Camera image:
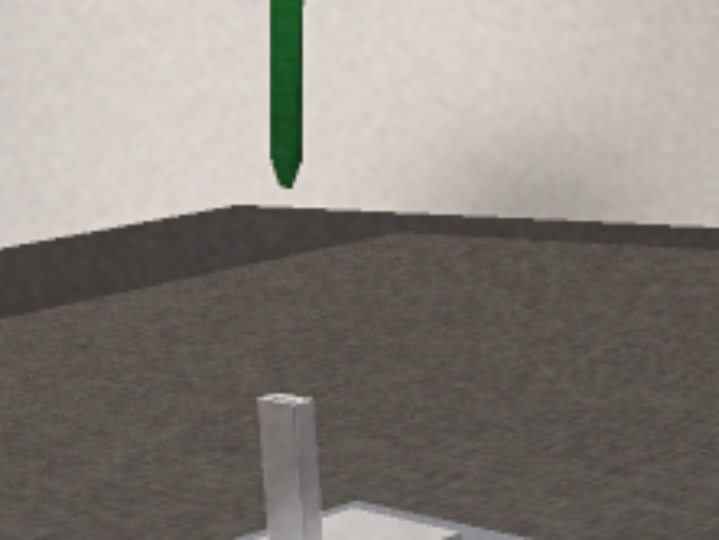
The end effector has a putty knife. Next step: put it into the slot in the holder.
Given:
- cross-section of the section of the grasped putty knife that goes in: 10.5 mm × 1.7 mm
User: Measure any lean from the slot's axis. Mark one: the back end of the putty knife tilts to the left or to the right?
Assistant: right
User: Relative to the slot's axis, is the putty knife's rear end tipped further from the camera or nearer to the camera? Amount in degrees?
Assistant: 5.3 deg nearer
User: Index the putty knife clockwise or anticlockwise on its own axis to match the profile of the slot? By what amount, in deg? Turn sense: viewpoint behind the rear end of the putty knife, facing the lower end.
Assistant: Unclear from this view: probably between 17.0 deg clockwise and 24.0 deg anticlockwise. I'd look again from closer, or from another side.
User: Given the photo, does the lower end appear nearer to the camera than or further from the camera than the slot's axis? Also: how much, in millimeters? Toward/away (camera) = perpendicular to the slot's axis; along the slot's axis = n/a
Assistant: Hard to tell from this view: probably between 18.0 mm nearer and 1.0 mm further. I'd look again from closer, or from another side.
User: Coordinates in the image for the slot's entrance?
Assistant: (285, 398)
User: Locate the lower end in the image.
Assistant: (285, 187)
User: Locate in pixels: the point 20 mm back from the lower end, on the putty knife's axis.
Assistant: (286, 117)
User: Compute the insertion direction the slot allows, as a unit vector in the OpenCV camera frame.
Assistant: [0.06, 0.98, 0.21]
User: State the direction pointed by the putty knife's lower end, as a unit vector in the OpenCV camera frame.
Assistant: [-0.02, 0.96, 0.29]
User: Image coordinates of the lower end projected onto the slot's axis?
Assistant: (270, 188)
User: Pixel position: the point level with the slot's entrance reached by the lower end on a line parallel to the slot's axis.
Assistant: (300, 399)
